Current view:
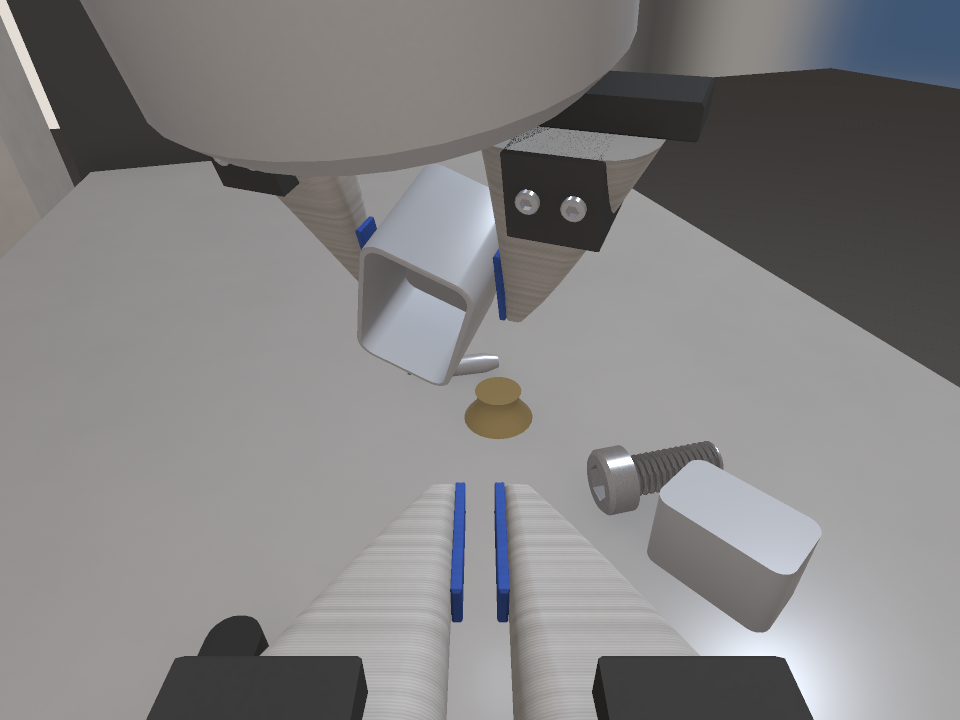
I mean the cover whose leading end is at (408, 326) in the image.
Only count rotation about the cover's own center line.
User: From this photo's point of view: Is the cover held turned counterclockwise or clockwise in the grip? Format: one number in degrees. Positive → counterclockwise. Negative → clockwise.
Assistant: -20.9
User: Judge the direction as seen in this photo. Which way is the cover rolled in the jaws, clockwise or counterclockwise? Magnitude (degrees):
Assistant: Clockwise, 20.9°
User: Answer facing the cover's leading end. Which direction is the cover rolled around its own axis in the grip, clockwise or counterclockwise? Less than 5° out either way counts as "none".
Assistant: Clockwise
